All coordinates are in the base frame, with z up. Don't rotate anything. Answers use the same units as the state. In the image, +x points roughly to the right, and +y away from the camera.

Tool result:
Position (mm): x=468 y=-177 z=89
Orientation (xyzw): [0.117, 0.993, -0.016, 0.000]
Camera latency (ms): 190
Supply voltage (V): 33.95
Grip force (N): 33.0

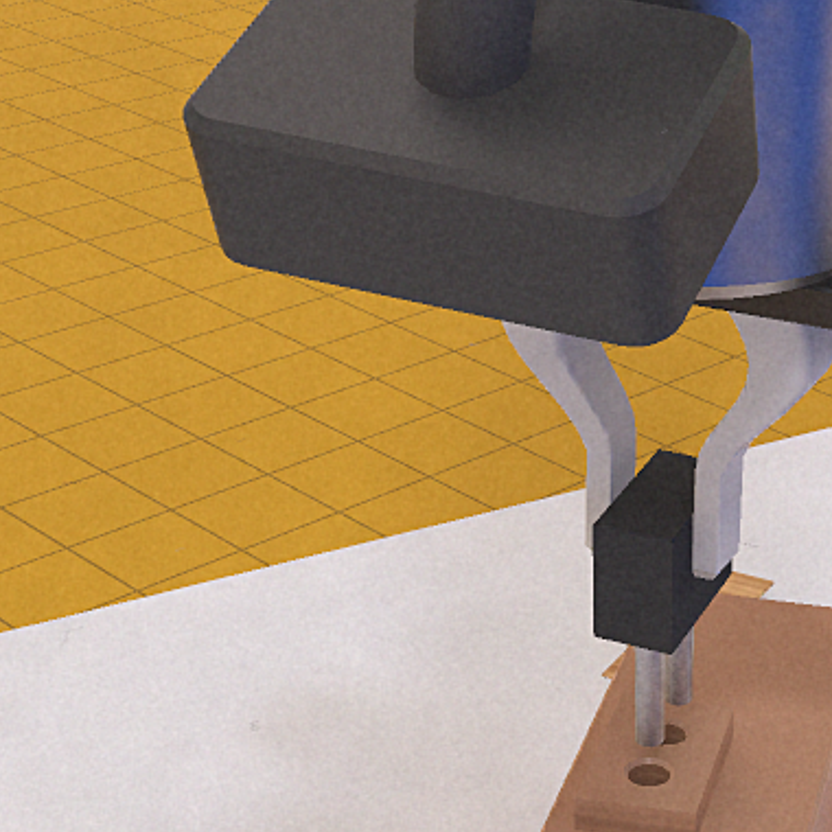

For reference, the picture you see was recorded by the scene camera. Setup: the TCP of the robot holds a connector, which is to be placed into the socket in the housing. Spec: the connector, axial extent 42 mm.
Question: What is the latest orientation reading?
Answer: [0.117, 0.993, -0.016, 0.000]
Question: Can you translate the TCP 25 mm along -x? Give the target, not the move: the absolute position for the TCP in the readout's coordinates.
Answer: x=443 y=-177 z=89
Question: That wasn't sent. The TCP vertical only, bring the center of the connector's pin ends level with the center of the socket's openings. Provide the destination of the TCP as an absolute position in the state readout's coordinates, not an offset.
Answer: x=468 y=-177 z=86
